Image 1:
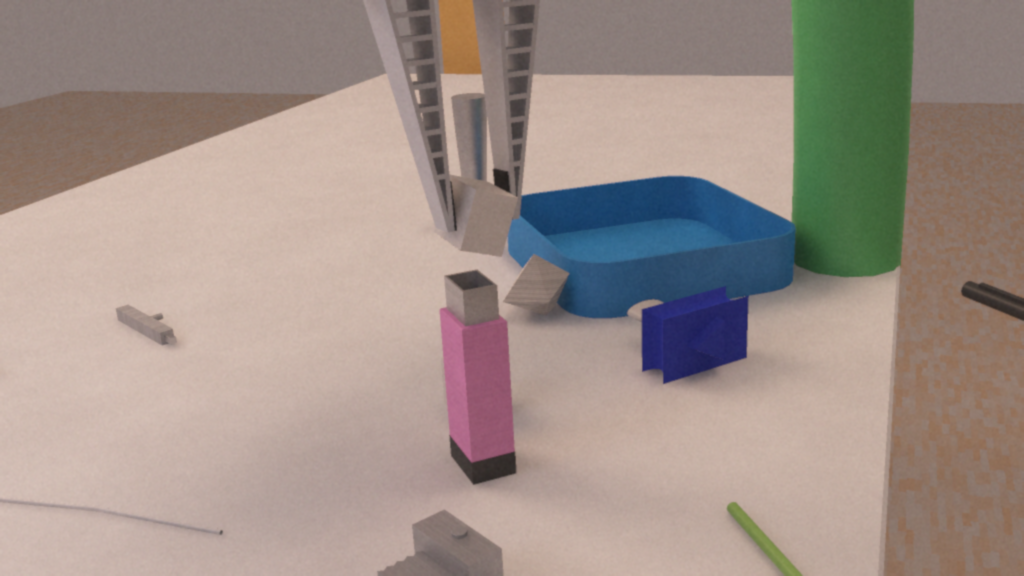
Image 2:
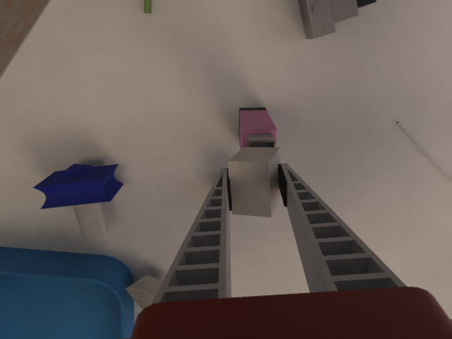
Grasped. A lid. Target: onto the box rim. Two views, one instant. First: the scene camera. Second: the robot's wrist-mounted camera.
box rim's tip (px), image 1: (470, 280)
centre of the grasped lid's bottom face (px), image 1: (467, 244)
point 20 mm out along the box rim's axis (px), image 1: (467, 235)
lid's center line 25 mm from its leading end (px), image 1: (482, 188)
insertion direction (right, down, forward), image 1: [0.05, 0.93, 0.35]
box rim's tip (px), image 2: (261, 159)
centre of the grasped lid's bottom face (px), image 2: (262, 171)
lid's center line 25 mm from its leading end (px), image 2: (249, 188)
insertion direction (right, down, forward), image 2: [0.01, -0.36, 0.93]
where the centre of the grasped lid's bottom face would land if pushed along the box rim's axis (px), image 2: (260, 162)
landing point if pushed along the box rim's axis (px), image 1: (469, 278)
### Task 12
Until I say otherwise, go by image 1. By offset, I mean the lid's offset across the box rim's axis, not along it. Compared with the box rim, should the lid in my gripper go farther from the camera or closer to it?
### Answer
It should go closer to the camera.
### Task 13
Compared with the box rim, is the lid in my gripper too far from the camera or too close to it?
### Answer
It's too far from the camera.
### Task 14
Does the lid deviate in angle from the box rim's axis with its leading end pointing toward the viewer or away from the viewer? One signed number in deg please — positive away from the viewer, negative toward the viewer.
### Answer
-6
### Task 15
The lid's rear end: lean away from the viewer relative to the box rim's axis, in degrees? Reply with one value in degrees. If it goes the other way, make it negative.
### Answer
6
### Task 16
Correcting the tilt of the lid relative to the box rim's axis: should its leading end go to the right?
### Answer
yes
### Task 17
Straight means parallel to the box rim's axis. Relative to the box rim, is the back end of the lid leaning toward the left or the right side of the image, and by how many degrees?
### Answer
Toward the right side, 18 degrees
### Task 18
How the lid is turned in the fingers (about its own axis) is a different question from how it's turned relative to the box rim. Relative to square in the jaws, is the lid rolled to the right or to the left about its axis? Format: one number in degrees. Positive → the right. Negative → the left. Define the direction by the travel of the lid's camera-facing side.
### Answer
0
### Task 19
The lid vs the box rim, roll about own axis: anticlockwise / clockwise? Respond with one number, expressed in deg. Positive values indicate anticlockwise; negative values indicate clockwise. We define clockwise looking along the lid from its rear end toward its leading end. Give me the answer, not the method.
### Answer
4
